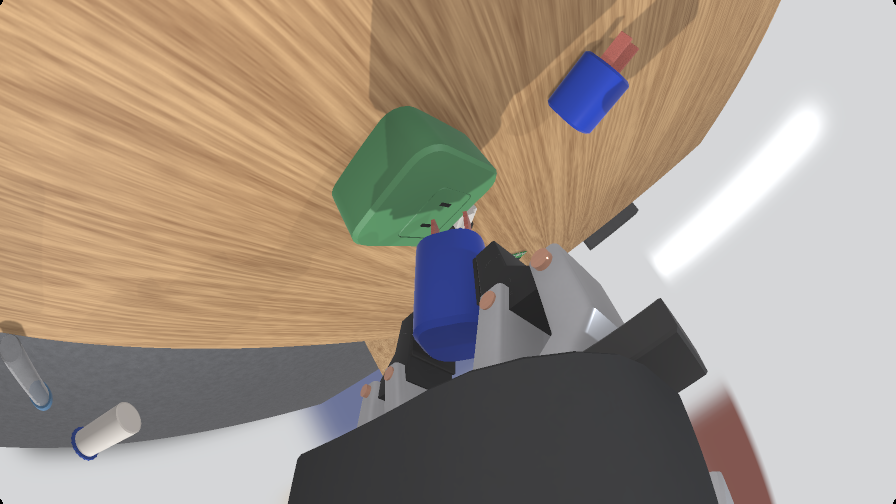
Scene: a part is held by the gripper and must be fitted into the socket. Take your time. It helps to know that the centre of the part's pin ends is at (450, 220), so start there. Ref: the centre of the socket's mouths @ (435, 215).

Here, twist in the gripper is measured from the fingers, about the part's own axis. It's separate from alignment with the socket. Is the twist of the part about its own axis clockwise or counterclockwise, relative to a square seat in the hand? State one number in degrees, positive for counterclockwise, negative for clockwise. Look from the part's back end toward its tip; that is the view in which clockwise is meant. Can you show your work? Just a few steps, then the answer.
Across its tip, its midline runs from (433, 225) to (468, 216)
Square in the fingers, that would run from (439, 231) to (463, 209)
So it's rolled about 32° clockwise
So: -32
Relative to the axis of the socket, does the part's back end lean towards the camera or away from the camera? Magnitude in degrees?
Towards, 29 degrees
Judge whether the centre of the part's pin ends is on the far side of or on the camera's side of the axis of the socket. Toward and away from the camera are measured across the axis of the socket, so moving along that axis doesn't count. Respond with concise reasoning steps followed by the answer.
Tip at (450, 220), socket at (435, 215)
Gap along the axis ≈ 7.8 mm
Pushed straight in, it lands at (440, 206)
Its miss has a component of 4.7 px towards the camera
Scale that way ≈ 1.13 px/mm
Offset = 4.7 / 1.13 = 4.2 mm
So: Camera's side
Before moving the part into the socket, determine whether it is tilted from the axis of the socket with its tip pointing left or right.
Right
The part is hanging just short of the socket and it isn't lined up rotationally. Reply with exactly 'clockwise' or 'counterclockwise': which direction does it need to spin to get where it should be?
counterclockwise
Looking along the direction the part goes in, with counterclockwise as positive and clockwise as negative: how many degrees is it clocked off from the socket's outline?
-30°
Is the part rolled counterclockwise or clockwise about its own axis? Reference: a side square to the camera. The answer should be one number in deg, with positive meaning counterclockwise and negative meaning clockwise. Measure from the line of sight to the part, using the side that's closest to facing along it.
+14
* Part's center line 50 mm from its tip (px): (458, 334)
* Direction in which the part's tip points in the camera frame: [-0.04, -0.71, 0.70]
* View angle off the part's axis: 40 degrees
